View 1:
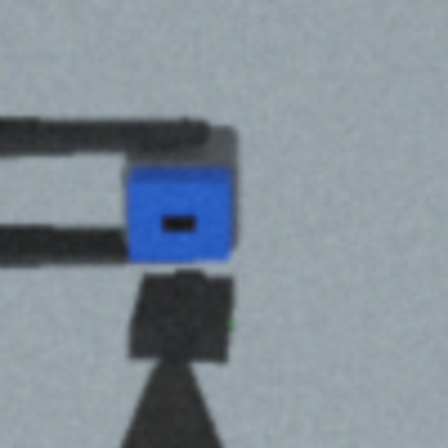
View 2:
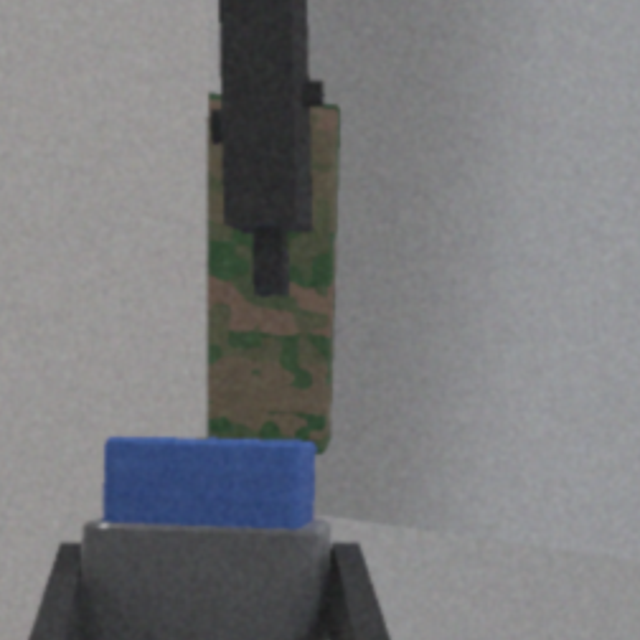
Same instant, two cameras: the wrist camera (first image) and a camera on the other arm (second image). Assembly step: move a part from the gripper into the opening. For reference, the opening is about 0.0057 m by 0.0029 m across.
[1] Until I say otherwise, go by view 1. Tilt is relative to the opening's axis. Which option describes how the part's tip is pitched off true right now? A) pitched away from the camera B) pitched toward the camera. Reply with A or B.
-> A
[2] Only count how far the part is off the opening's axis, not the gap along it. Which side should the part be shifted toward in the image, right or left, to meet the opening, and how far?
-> Left, 2.8 mm
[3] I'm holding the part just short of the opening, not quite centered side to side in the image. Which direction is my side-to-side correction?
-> Leftward.
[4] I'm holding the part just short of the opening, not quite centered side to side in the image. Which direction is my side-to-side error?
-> Rightward.
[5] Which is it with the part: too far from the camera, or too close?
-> Too far from the camera, 3.8 mm.
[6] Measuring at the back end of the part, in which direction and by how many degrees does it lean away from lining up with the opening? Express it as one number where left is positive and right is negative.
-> +3°
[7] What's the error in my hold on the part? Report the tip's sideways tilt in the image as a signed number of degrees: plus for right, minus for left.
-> 3°
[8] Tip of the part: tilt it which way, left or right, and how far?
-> 3° to the left
